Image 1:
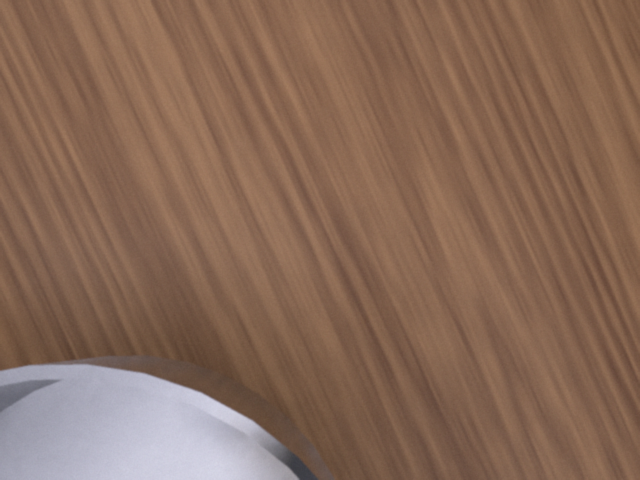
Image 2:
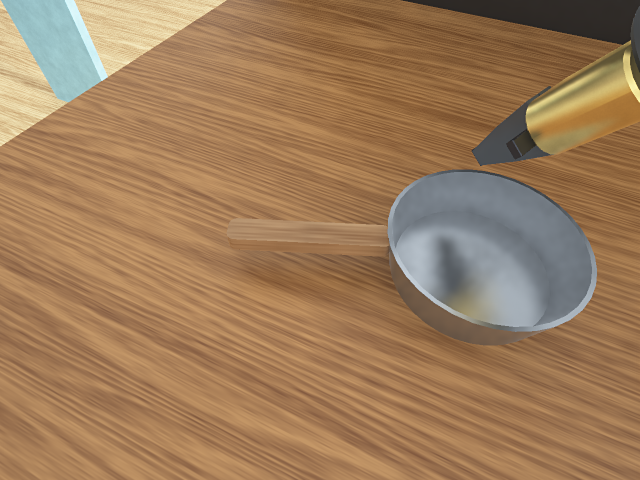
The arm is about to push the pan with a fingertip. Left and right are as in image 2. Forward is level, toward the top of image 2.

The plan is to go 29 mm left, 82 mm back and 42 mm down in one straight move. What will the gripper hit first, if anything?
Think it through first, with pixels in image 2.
Path of the gripper's tip: (479, 156) to (451, 259)
Height above the table: 65 mm to 23 mm
Nothing is in the way.
Answer: Nothing
